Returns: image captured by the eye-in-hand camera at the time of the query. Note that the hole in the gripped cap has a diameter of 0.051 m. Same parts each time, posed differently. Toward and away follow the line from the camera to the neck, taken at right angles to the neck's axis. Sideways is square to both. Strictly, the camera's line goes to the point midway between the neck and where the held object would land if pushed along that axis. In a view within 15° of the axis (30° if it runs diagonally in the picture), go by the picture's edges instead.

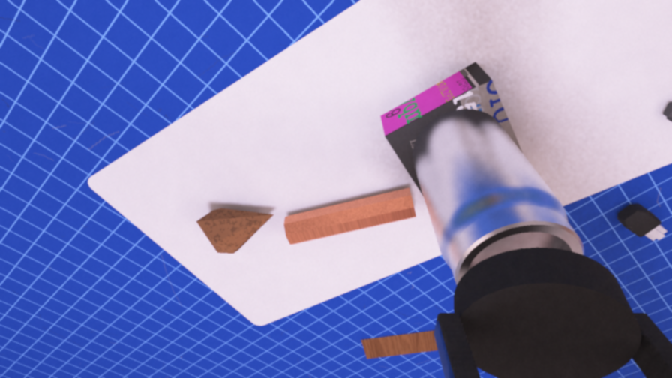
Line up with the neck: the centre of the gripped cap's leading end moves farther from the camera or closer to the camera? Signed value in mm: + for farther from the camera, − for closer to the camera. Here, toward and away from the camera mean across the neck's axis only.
4.1

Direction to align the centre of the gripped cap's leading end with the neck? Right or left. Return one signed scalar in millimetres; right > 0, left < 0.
1.0

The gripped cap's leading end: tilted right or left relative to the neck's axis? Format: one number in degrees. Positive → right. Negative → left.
10

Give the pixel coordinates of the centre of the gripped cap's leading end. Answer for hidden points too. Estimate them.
[532, 302]

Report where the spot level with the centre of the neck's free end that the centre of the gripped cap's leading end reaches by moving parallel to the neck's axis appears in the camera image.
[513, 265]

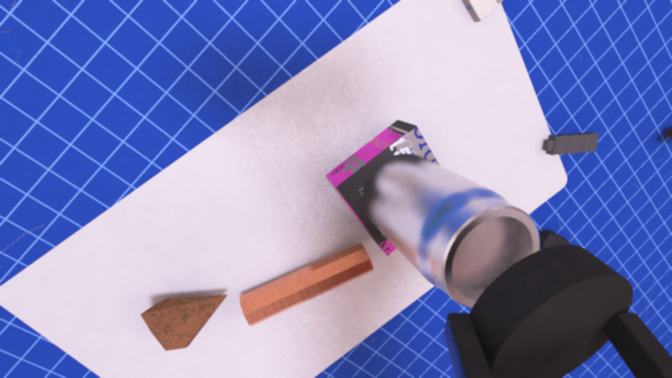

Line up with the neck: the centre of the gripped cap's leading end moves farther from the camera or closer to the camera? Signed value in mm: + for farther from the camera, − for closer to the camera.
6.6

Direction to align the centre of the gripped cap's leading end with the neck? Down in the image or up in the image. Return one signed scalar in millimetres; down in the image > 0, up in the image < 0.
-5.4

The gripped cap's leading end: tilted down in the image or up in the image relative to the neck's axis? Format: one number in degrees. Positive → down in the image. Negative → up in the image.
-8

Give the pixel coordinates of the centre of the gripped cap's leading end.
[529, 304]

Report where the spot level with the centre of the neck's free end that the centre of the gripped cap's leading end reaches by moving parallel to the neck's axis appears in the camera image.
[476, 263]

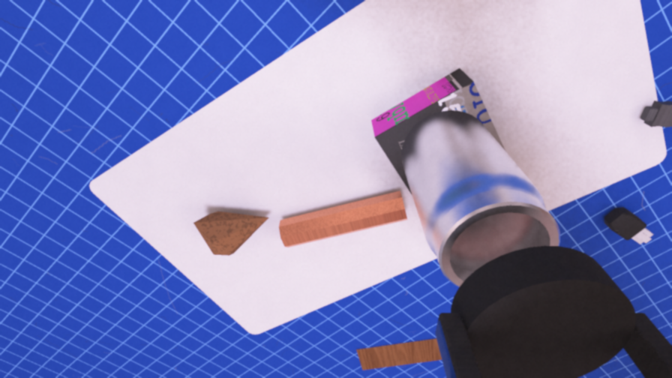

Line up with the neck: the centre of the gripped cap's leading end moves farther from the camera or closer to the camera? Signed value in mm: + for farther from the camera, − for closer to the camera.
0.0

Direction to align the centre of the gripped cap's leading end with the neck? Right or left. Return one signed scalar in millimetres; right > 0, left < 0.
0.0

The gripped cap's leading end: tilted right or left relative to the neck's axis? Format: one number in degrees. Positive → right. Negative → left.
0

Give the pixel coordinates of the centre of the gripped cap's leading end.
[526, 303]

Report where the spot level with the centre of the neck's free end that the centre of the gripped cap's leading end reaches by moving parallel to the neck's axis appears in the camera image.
[499, 252]

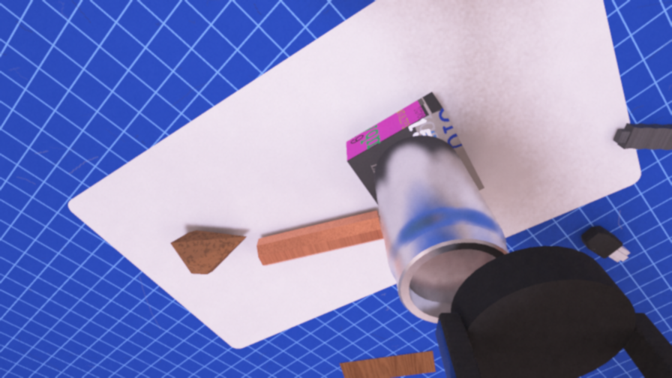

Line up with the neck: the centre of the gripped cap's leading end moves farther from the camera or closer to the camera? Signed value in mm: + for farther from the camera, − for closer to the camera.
3.7

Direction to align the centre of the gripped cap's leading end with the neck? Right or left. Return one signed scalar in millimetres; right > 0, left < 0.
-21.2

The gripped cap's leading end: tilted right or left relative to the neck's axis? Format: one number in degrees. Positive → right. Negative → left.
0

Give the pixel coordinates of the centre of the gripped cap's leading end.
[526, 303]

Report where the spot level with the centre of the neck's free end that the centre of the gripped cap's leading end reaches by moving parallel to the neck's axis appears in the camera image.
[504, 263]

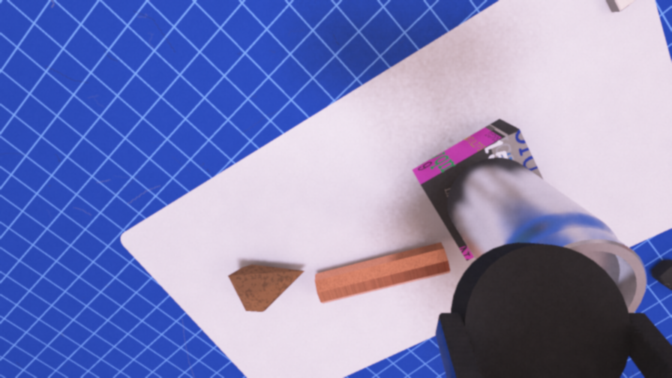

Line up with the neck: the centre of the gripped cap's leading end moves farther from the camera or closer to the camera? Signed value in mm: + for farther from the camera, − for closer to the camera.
18.8

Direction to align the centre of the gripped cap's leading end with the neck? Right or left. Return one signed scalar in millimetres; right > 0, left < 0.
21.3

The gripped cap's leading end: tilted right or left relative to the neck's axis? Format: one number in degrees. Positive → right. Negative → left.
-18

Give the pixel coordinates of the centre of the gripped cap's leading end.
[524, 317]

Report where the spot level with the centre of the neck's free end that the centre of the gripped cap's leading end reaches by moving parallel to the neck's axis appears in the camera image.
[510, 295]

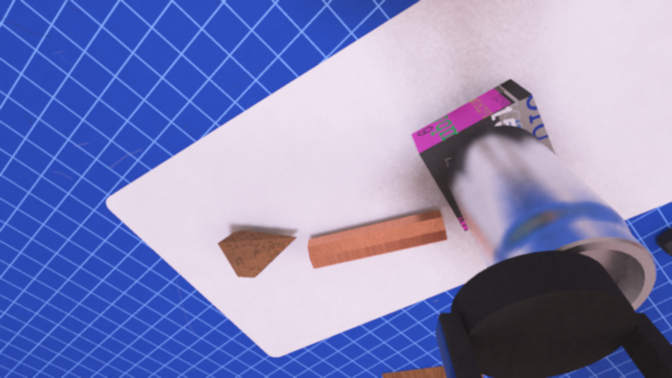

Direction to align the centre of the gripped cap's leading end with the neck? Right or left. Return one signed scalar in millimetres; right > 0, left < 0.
18.2

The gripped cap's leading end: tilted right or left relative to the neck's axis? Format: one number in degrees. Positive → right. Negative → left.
3

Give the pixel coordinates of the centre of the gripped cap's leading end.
[526, 301]

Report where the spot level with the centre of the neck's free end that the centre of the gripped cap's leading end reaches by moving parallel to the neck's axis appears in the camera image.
[522, 292]

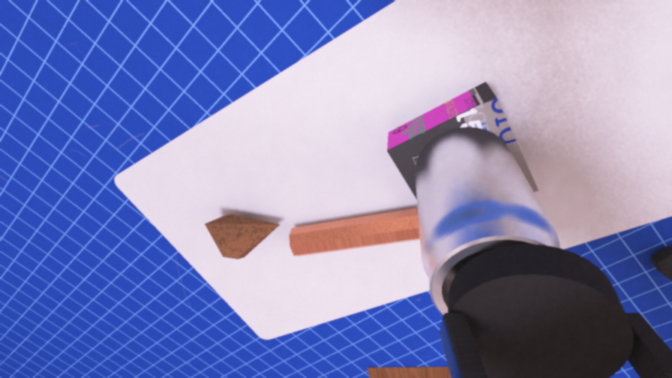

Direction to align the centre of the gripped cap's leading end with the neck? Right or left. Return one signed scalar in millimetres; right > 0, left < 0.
-7.9

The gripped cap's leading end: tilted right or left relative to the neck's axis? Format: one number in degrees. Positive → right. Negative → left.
7

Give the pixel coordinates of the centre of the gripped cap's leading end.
[526, 304]

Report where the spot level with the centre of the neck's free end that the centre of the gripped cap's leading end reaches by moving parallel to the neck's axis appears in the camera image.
[522, 292]
